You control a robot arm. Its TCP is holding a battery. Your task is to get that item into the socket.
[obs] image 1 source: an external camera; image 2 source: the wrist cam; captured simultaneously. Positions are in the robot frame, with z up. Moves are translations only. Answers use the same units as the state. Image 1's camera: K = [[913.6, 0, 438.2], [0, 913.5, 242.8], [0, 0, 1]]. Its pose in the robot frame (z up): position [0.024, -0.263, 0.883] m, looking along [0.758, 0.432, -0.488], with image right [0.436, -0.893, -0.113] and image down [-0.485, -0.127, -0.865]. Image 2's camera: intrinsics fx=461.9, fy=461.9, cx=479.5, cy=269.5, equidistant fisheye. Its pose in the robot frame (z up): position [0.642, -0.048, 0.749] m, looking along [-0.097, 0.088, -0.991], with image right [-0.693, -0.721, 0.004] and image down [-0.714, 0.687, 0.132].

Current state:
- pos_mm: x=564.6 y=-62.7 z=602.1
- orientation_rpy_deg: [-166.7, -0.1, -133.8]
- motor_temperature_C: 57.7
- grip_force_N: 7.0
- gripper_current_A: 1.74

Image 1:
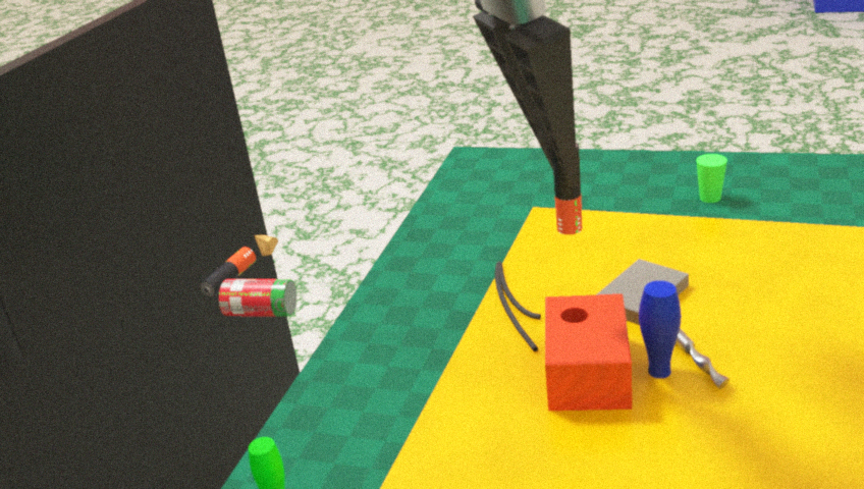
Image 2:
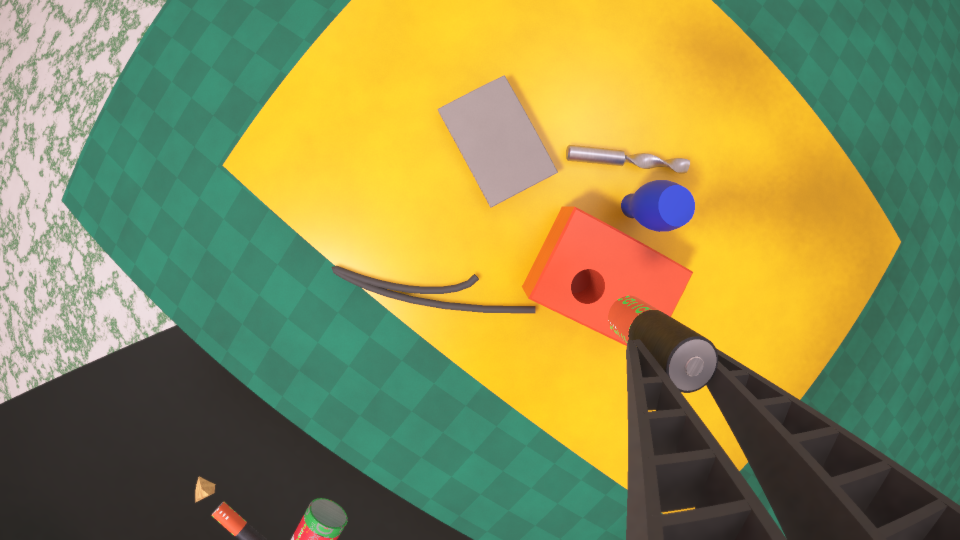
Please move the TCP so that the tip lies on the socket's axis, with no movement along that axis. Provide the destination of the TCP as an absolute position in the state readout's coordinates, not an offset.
x=564.9 y=-62.9 z=602.1

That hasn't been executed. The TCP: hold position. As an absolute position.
x=564.6 y=-62.7 z=602.1
